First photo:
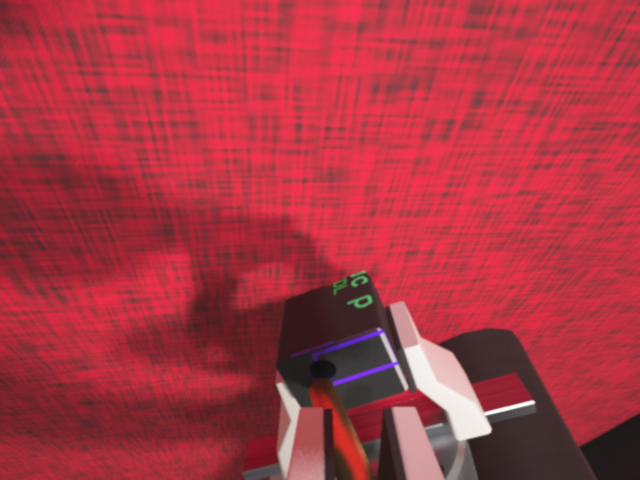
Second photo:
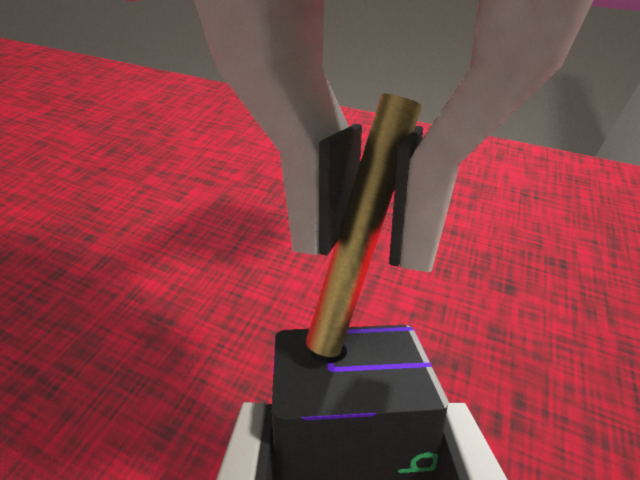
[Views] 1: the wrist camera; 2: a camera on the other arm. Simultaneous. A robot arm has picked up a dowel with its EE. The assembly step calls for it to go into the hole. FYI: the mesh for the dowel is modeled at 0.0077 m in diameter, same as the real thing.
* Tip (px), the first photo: (322, 390)
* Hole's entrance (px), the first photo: (322, 370)
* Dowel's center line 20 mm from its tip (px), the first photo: (340, 438)
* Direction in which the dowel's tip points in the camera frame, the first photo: [-0.21, -0.18, 0.96]
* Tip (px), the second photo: (323, 345)
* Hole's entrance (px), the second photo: (328, 350)
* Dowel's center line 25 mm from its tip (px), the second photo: (358, 235)
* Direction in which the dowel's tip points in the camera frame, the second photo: [-0.27, 0.93, 0.23]
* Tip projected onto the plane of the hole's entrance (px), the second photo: (323, 360)
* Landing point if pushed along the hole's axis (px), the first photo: (322, 380)
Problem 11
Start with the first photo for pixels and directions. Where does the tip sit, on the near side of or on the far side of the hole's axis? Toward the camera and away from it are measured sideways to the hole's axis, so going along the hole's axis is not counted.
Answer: Far side
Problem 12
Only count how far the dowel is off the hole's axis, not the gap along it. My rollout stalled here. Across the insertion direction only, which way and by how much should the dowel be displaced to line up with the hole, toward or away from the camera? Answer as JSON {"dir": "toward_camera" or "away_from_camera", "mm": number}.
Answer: {"dir": "toward_camera", "mm": 3.6}
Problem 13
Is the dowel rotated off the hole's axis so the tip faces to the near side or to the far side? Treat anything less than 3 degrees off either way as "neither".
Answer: Far side
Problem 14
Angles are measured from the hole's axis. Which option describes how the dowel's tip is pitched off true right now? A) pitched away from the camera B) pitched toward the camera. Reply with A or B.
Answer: A
